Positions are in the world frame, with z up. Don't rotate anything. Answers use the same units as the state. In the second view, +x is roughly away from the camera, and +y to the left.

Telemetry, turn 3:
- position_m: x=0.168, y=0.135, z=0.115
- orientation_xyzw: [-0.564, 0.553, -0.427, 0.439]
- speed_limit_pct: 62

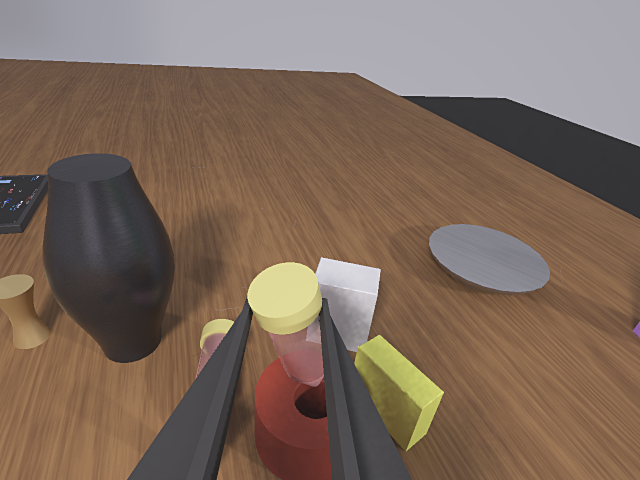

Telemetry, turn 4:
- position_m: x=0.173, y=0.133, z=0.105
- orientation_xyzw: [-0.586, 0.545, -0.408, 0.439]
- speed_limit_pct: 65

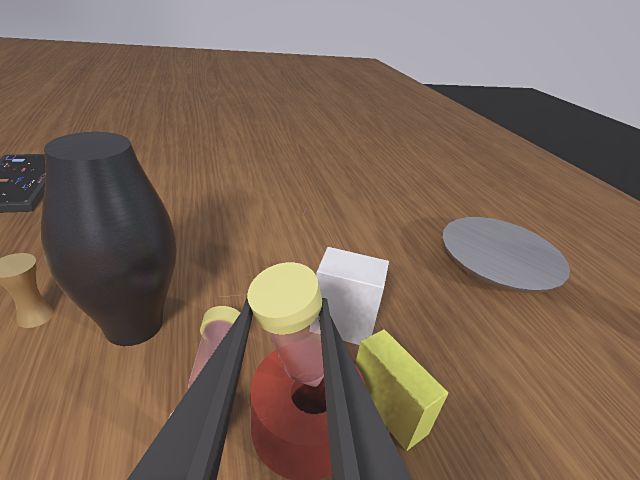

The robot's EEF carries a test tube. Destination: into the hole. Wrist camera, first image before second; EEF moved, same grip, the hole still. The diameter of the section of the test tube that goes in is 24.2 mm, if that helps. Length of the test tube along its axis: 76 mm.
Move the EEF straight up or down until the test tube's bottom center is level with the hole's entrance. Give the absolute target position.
x=0.173, y=0.133, z=0.095
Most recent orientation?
[-0.586, 0.545, -0.408, 0.439]
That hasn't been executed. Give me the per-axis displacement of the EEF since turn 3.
x=0.005, y=-0.002, z=-0.010
